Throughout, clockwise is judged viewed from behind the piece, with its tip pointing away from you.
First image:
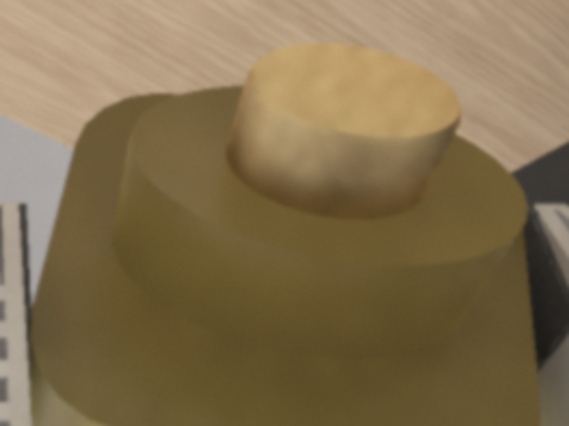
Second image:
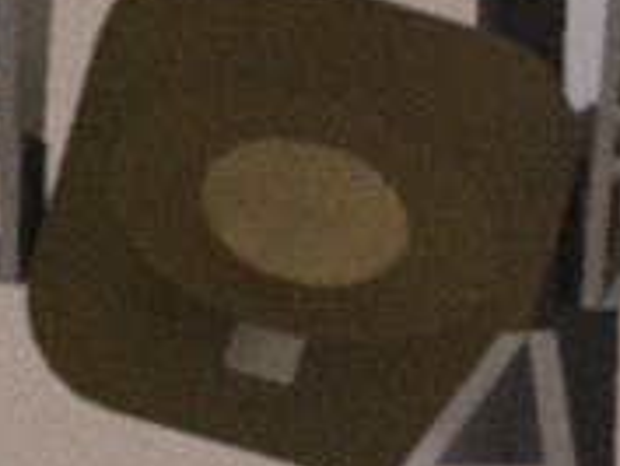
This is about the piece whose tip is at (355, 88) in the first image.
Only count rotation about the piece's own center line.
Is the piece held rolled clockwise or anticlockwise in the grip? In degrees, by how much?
14.3° anticlockwise
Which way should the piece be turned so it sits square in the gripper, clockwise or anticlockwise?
clockwise
